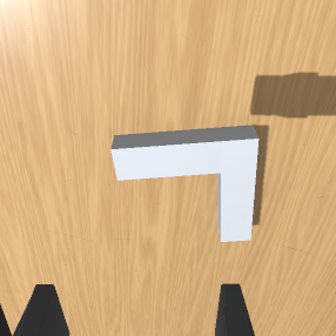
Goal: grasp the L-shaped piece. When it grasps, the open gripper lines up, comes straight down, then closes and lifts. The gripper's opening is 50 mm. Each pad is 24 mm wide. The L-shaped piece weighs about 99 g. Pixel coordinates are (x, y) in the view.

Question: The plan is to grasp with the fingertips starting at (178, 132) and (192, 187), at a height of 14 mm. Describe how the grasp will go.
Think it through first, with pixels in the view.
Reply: Way in: clear.
The fingers overlap it by 9 mm from their tips.
Width at the pads: 28 mm
Once gripped, the pads press on it head-on.
Weight: about 99 g
Center of mass: (206, 173), 27 mm horizontally from the middle of where it's gripped
The pads can hold that.
Answer: It's held firmly, and lifts cleanly.
